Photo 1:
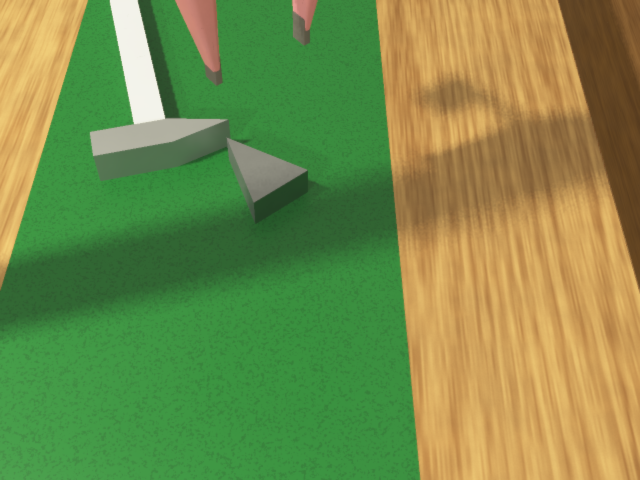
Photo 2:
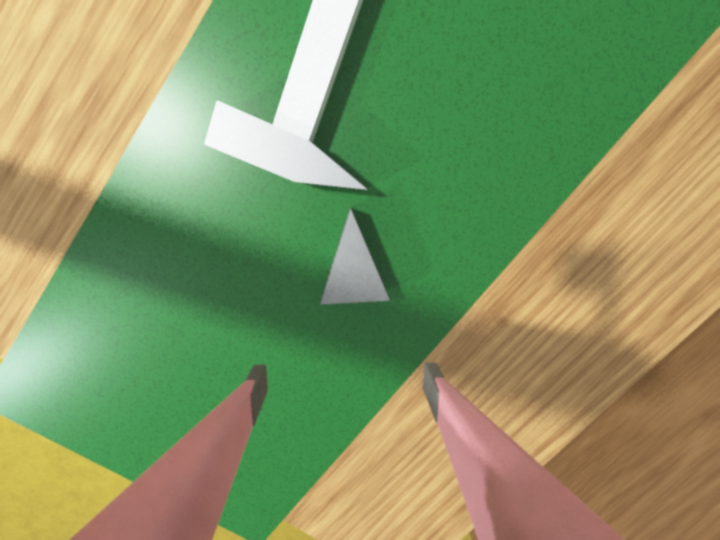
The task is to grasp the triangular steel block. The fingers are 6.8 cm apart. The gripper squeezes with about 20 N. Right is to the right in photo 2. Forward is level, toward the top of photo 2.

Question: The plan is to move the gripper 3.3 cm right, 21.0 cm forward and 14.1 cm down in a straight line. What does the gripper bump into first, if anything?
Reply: The hammer
